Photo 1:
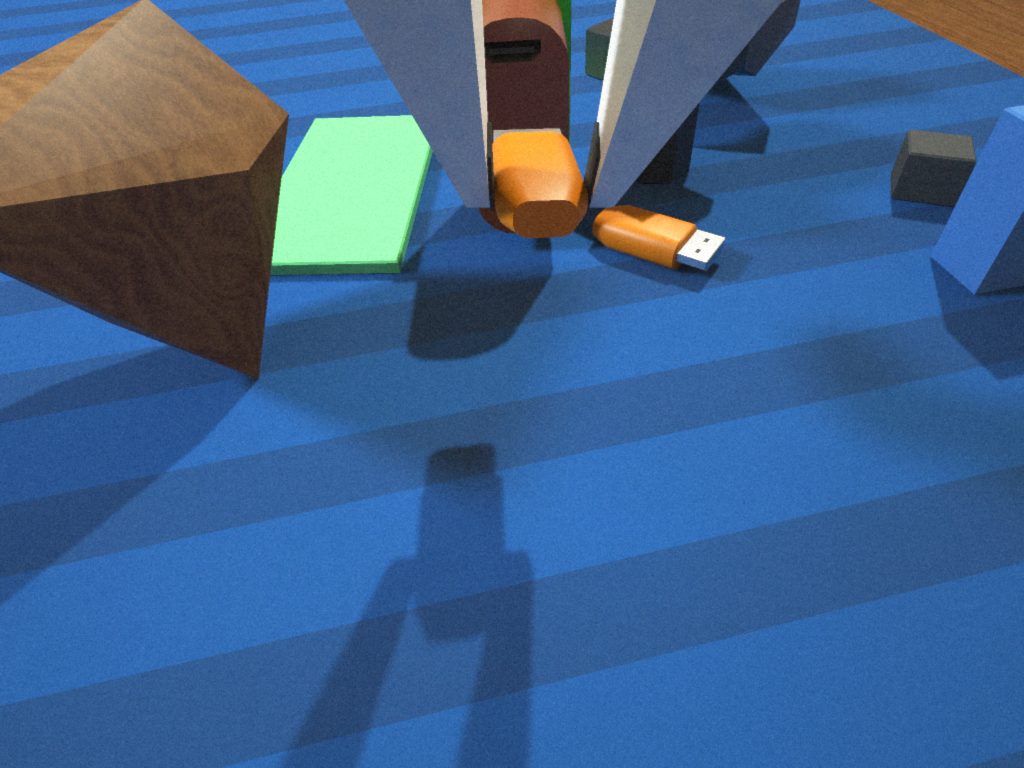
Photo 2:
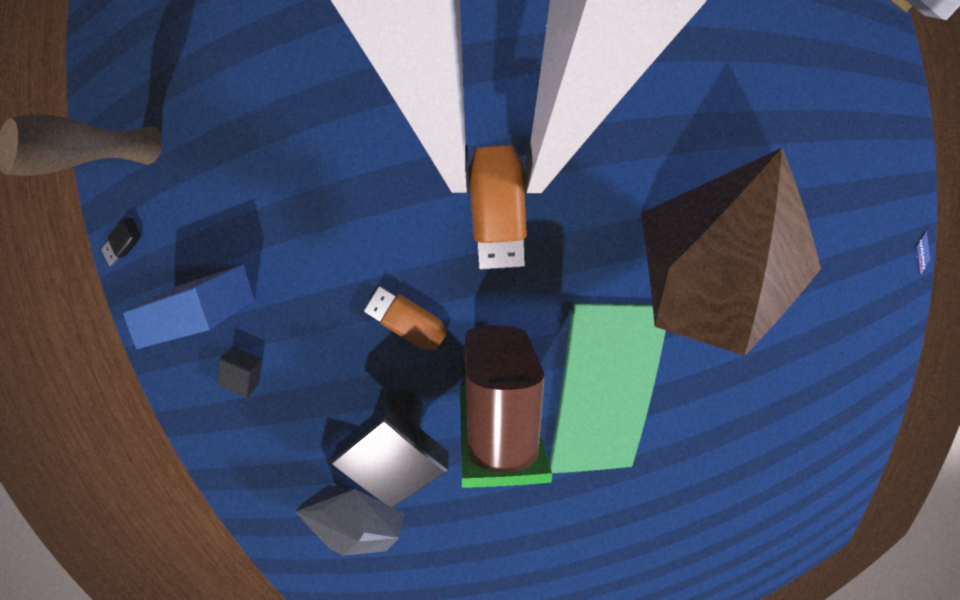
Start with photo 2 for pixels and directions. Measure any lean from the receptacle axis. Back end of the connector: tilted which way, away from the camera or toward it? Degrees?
Toward the camera, 6°
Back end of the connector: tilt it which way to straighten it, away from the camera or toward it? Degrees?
Away from the camera, 6°
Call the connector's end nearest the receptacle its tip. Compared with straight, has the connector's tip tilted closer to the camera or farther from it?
Farther from the camera.
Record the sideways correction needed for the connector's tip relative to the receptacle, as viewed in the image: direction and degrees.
Left, 3°
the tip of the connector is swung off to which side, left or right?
right
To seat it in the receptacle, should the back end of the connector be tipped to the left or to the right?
right
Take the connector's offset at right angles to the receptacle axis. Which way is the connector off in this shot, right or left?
It's off to the left.
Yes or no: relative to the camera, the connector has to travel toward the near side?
Yes
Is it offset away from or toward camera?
Away
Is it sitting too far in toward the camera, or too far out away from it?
Too far out away from it
